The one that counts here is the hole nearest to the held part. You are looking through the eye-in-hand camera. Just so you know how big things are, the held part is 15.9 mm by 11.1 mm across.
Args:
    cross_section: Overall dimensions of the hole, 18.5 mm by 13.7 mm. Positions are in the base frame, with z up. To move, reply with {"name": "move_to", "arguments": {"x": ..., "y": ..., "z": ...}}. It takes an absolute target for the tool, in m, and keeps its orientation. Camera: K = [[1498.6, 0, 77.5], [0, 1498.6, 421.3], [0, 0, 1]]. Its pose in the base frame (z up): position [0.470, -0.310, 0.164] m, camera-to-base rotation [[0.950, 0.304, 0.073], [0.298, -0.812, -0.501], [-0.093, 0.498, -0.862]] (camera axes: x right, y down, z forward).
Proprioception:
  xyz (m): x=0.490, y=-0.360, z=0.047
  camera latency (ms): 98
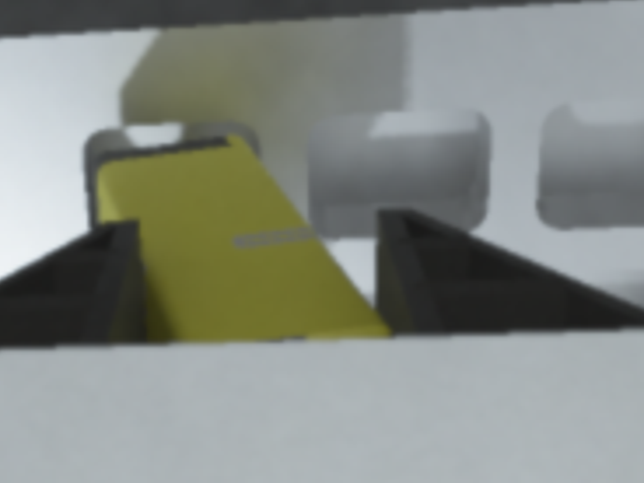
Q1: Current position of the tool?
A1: x=0.490, y=-0.360, z=0.047
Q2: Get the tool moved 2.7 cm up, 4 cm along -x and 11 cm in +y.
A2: {"name": "move_to", "arguments": {"x": 0.450, "y": -0.250, "z": 0.074}}
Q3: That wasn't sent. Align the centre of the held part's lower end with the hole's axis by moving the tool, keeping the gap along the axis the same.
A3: {"name": "move_to", "arguments": {"x": 0.490, "y": -0.361, "z": 0.047}}
